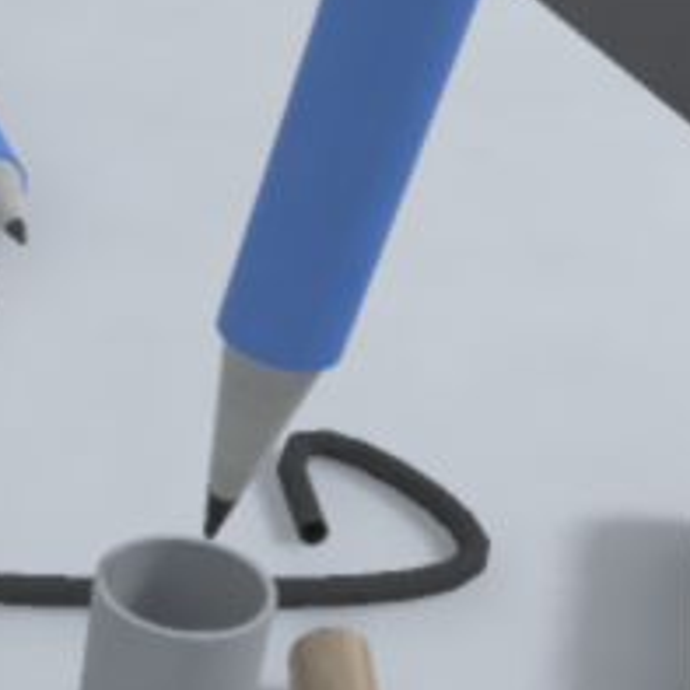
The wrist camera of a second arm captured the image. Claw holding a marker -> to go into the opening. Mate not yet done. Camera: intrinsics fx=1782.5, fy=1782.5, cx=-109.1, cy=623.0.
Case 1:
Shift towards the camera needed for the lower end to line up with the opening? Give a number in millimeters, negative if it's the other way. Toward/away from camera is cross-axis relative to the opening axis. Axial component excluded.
4.8
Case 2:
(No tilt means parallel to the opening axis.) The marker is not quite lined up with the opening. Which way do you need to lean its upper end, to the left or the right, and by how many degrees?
To the left, 8°
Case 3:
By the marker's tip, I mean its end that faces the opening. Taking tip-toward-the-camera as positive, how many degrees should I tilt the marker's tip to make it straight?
2 degrees
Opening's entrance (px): [185, 584]
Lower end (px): [208, 535]
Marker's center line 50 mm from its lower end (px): [314, 236]
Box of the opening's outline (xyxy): [104, 539, 267, 632]
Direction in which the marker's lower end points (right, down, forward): [-0.17, 0.76, 0.63]
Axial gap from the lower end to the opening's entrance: 6.1 mm
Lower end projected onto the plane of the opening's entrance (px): [202, 569]
